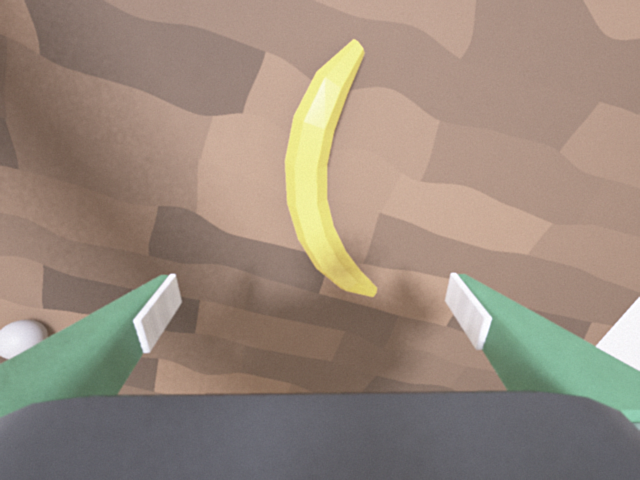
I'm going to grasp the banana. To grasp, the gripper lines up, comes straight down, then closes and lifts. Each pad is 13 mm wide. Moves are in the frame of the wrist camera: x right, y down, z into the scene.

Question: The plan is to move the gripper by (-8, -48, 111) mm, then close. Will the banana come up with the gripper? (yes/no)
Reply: yes
